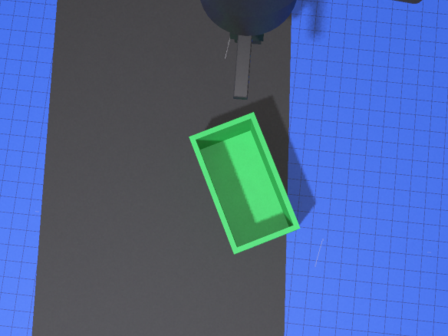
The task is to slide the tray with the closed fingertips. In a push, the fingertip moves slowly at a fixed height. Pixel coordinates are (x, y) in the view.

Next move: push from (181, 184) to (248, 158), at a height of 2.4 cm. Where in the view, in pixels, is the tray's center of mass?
(244, 186)

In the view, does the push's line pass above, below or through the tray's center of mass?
Above it

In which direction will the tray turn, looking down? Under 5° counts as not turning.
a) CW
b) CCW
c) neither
a
